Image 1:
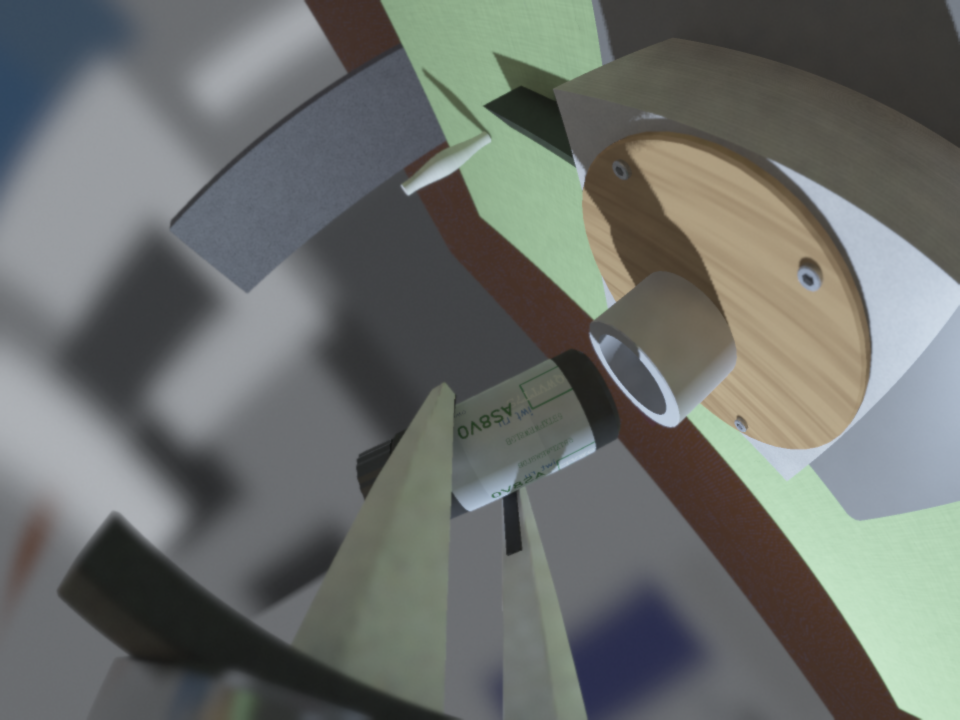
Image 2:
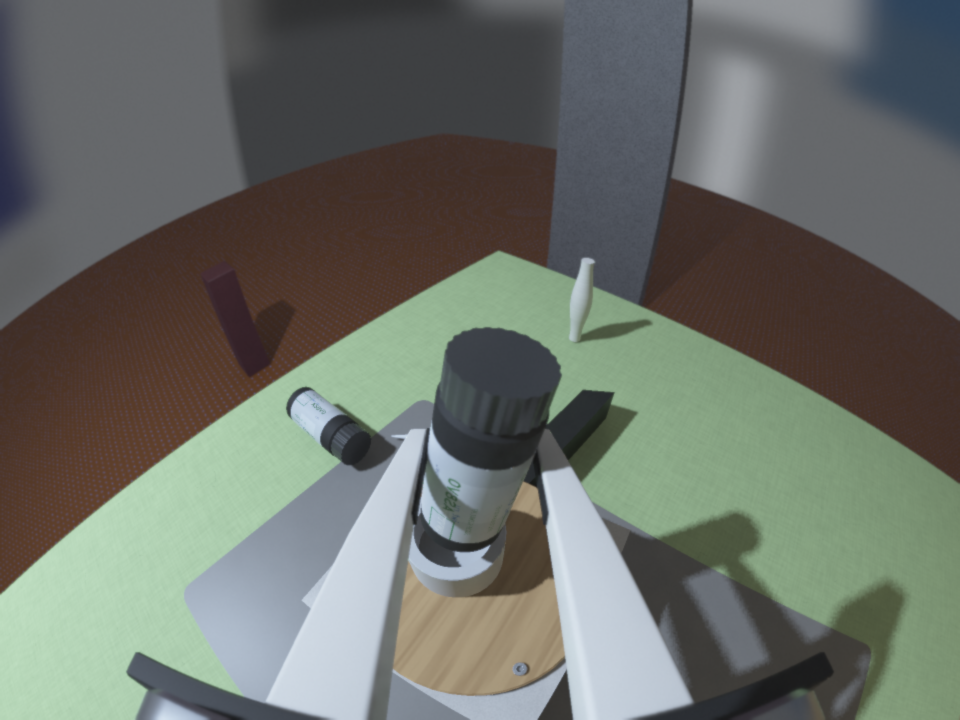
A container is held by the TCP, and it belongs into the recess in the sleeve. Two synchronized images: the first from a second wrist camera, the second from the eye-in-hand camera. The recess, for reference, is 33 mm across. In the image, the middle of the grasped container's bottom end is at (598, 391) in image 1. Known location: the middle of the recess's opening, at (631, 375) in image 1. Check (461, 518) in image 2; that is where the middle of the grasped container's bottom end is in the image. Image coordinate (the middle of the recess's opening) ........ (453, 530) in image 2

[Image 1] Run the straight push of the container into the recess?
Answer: No. Swing the container's rear end 11 deg down in the image, pivoting on its leading end. Move the container 3.0 mm down in the image and 2.4 mm away from the camera. Then push it straight in.
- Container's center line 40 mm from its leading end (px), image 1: (483, 448)
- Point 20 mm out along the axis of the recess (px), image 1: (585, 414)
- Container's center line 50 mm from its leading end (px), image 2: (485, 430)
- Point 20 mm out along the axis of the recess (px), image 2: (450, 509)
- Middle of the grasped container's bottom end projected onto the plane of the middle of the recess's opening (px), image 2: (462, 531)
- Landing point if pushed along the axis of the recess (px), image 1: (627, 366)

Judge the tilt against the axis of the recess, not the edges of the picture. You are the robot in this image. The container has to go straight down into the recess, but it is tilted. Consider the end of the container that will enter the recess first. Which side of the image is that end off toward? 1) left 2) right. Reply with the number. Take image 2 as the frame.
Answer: 1
